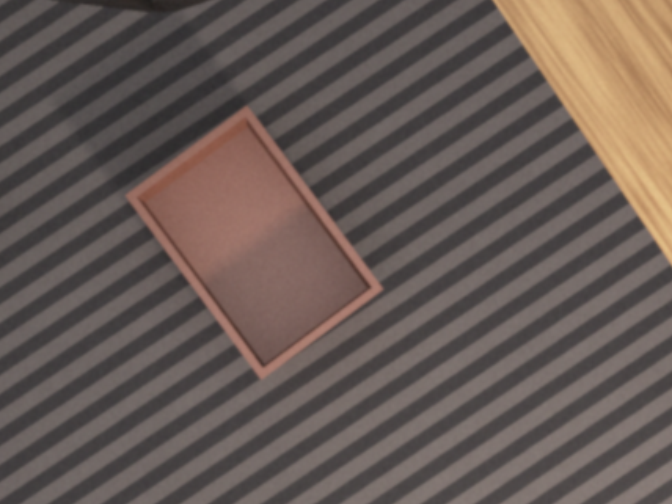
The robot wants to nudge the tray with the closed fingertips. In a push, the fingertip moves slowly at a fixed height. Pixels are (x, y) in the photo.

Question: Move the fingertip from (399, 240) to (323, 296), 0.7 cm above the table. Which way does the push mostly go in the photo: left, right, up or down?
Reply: left

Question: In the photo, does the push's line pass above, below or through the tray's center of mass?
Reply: Below it

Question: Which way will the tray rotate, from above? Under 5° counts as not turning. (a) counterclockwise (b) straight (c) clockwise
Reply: c
